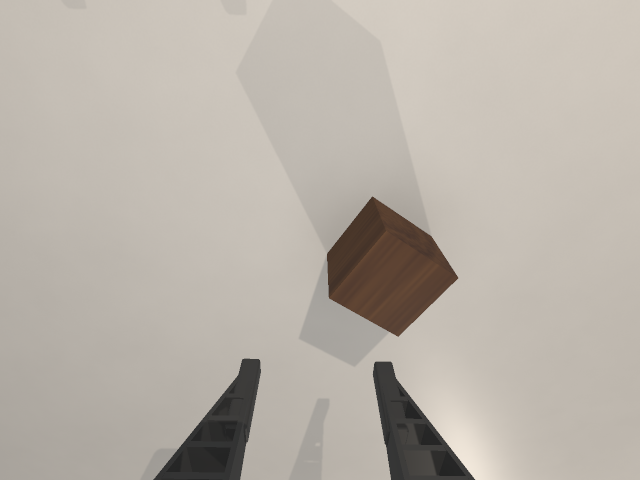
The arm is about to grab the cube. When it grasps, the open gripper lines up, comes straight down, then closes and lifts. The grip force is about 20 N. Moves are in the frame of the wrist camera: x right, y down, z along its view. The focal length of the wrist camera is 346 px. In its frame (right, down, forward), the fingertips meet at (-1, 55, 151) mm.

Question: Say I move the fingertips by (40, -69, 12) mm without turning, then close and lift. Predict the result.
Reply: It slips out as the fingers close.

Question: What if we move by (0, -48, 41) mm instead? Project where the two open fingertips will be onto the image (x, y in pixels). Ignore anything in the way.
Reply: (273, 251) and (361, 253)

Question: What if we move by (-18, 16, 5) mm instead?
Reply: (221, 398) and (330, 400)

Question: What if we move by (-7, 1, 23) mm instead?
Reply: (255, 352) and (352, 354)

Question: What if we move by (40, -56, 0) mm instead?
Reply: (353, 237) and (465, 240)

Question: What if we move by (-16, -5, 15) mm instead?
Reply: (232, 342) and (334, 344)

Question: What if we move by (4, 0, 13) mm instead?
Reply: (274, 355) and (378, 358)

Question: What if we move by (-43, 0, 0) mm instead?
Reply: (161, 365) and (274, 368)
